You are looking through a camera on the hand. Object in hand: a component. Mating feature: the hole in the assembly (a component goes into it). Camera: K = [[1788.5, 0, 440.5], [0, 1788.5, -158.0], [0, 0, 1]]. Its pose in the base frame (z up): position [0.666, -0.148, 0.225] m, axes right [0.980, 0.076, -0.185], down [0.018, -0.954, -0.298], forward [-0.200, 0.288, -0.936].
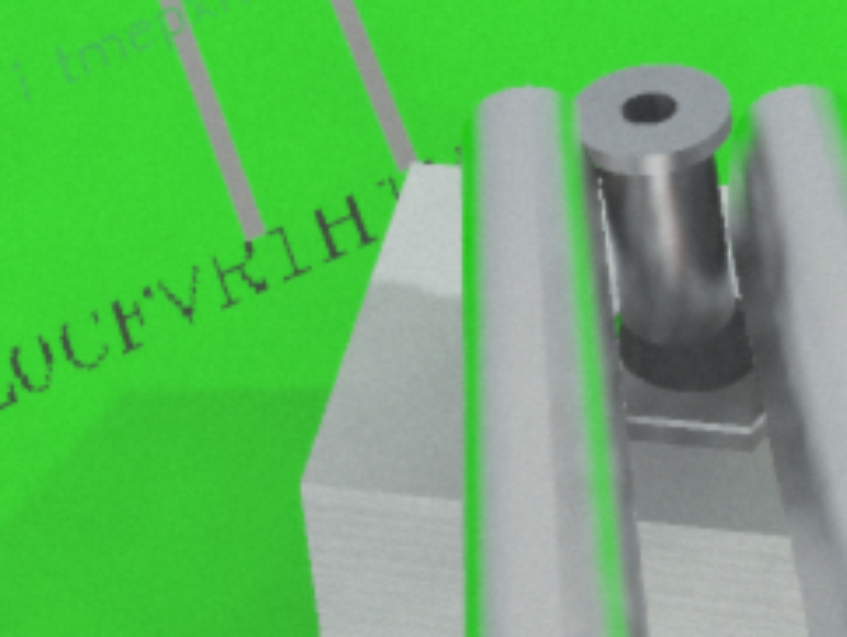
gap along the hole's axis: 1.7 mm
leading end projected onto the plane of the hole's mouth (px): (677, 319)
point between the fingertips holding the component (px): (660, 175)

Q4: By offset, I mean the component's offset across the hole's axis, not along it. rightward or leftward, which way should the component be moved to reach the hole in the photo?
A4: rightward

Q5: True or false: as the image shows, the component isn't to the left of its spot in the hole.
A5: False
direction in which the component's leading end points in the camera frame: [0.17, 0.90, 0.41]

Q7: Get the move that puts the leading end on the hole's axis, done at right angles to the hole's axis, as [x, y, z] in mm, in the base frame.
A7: [1.1, -1.5, 1.5]
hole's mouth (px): (687, 336)

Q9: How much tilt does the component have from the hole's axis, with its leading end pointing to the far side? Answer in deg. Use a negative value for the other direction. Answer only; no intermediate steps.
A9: -1.3

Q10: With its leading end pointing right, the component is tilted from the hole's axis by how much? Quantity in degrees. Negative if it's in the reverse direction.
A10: +6.3

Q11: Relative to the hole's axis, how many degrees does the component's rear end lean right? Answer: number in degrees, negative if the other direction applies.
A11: -6.3

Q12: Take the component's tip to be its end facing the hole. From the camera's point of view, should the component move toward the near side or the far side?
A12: Toward the near side.

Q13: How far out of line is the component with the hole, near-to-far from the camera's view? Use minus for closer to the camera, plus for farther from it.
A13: +2.2 mm
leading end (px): (677, 306)
